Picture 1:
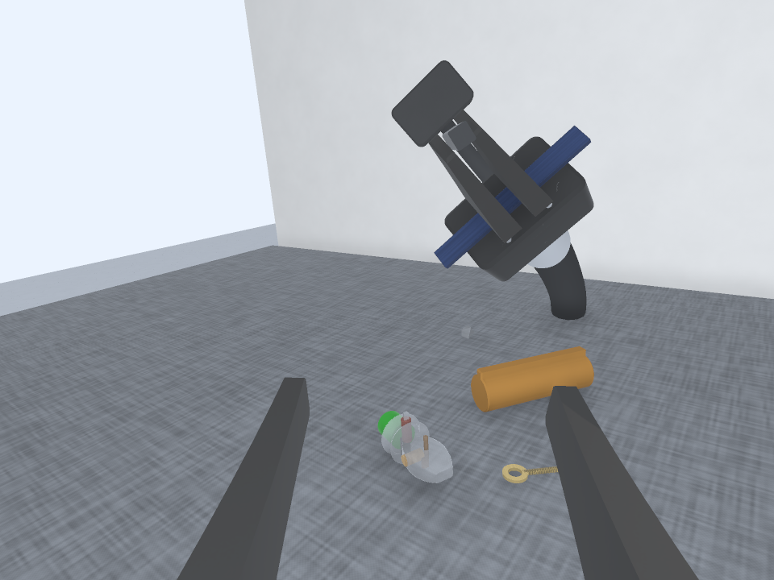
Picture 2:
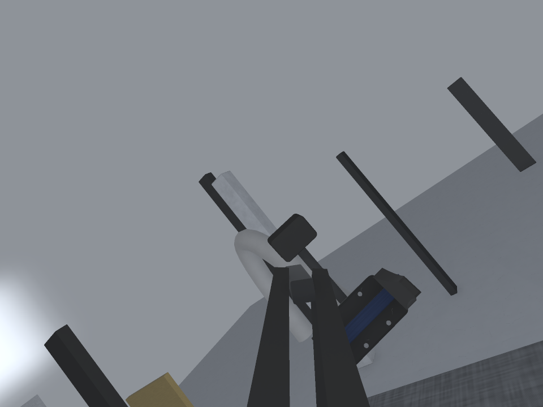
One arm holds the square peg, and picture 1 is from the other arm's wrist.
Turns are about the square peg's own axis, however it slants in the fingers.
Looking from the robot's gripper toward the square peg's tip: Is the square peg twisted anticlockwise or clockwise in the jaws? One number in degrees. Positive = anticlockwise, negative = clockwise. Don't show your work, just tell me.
10

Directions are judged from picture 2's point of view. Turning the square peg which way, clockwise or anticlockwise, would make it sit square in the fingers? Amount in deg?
Clockwise, 10°
